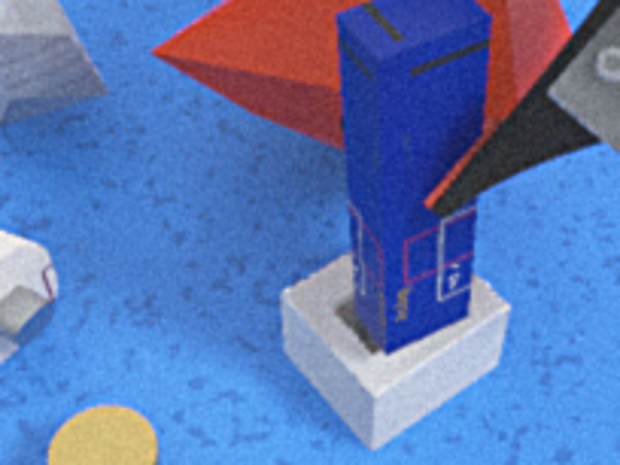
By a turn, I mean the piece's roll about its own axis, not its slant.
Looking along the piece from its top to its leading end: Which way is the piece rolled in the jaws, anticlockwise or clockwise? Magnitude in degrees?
19° clockwise
